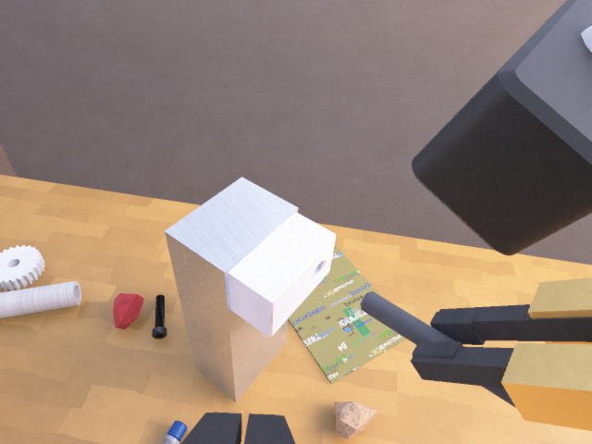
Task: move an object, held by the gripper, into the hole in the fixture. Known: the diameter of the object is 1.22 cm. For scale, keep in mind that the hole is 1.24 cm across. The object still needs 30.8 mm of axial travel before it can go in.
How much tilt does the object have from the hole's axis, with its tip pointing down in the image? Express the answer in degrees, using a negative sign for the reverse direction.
0

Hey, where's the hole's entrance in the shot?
x=318, y=271

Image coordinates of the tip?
x=364, y=298

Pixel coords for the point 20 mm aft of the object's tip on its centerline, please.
x=396, y=318

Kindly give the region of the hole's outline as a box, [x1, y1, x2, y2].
[312, 261, 324, 280]

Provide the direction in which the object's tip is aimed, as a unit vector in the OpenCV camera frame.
[-0.80, -0.45, 0.40]

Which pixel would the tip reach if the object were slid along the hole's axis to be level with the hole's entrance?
x=318, y=271

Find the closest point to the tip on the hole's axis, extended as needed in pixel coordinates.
x=364, y=298

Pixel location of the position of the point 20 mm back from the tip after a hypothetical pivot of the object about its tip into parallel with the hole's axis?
x=396, y=318
